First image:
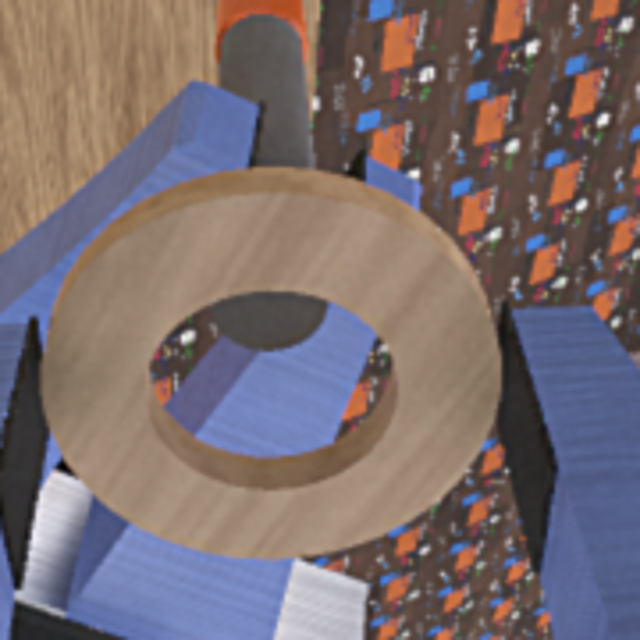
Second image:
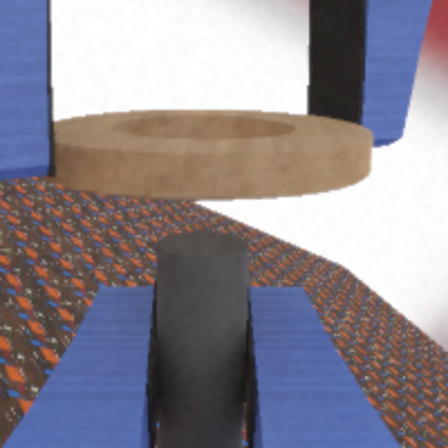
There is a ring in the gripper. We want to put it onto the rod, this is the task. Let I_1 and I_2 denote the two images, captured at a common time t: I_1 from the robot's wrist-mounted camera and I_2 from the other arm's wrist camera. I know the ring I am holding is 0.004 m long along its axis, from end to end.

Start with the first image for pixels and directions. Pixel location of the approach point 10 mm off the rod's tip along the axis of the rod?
(270, 369)

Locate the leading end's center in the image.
(270, 364)

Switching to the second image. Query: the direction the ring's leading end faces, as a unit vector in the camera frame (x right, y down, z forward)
[-0.01, 0.94, 0.33]

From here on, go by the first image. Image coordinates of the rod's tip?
(268, 302)

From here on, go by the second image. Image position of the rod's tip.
(202, 243)

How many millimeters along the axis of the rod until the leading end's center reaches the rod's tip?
9.2 mm

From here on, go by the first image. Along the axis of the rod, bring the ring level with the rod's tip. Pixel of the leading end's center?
(268, 302)

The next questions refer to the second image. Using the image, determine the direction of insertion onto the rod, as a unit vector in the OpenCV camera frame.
[-0.01, 0.94, 0.33]

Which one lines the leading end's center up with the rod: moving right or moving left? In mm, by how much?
0.0 mm

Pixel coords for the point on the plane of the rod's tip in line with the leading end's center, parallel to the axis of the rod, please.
(202, 243)

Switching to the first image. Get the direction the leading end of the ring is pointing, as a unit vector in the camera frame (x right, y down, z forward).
[-0.03, -0.55, 0.84]

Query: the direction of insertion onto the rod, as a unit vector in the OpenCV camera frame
[-0.03, -0.55, 0.84]

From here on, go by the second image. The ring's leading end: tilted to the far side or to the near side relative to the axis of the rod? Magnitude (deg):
0 degrees

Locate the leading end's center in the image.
(203, 164)

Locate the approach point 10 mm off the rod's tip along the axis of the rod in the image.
(203, 157)
